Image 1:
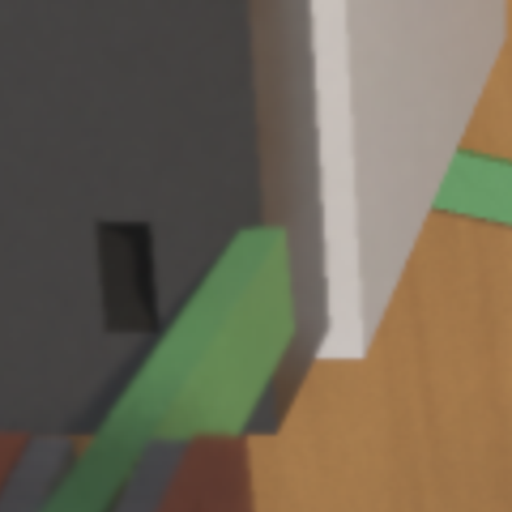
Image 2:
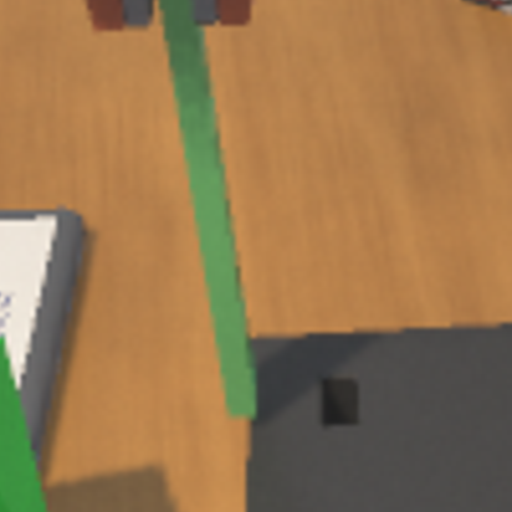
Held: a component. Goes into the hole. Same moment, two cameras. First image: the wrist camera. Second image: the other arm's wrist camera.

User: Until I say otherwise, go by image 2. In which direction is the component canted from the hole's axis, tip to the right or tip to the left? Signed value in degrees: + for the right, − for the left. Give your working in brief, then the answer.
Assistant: Tip at [241, 393]
30 mm back along its center line: [202, 143]
If it were straight, that would be at [210, 133]
The difference has a component of 8.8 px to the left
At about 11.05 px/mm, that's 8.8 / 11.05 = 0.8 mm
Its rear end leans asin(0.8 / 30) = 2° that way, so its tip points to the right
=> +2
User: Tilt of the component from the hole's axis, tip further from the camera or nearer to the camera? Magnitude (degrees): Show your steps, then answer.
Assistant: If it were straight, the component would be seen about 52° from end-on
It's seen about 49° from end-on
Its rear end leans 52 - 49 = 3° nearer to the camera, so its tip points further from the camera
=> 3 deg further
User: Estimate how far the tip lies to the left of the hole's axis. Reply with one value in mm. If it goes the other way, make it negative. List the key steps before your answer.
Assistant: Tip at [241, 393], hole at [339, 399]
Gap along the axis ≈ 2.0 mm
Pushed straight in, it lands at [243, 408]
Its miss has a component of 96.8 px to the left
Scale that way ≈ 9.79 px/mm
Offset = 96.8 / 9.79 = 9.9 mm
=> +9.9
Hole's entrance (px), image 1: [126, 279]
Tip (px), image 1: [268, 280]
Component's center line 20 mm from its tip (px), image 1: [210, 374]
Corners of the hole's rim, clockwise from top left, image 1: [95, 222], [149, 223], [158, 334], [104, 334]
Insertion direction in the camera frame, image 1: [-0.01, -0.33, 0.94]
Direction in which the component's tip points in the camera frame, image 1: [-0.04, -0.28, 0.96]
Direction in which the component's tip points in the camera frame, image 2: [0.06, 0.64, 0.77]
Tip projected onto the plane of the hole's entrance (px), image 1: [273, 271]
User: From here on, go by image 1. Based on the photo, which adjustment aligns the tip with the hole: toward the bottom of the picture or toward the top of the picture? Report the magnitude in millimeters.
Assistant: 0.5 mm down
